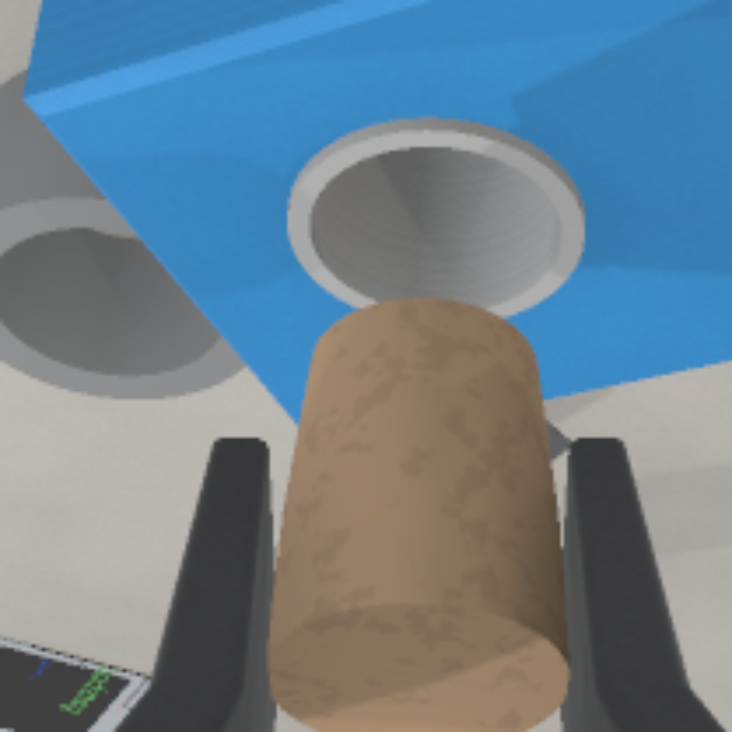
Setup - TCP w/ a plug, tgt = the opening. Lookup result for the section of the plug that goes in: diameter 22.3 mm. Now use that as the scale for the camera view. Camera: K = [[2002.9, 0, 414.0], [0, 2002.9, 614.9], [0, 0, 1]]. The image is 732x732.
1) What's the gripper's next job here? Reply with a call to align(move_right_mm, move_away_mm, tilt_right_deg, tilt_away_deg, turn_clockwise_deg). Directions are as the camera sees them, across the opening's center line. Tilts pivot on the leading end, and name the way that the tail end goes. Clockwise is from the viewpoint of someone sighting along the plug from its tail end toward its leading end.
align(0.3, 4.8, -2, 1, 0)
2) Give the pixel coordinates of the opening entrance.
(435, 234)
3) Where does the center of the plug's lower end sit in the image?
(424, 370)
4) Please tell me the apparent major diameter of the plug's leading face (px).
226
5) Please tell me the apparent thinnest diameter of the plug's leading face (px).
139
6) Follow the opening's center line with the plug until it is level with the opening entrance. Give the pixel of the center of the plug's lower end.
(435, 199)
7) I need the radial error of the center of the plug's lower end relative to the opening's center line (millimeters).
4.8
